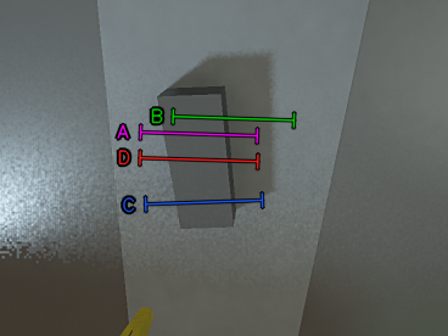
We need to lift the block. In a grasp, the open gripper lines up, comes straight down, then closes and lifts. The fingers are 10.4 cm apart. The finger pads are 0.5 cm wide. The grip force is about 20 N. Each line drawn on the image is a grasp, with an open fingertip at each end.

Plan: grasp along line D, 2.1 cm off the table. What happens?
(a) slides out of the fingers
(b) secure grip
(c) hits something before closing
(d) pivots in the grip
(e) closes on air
b
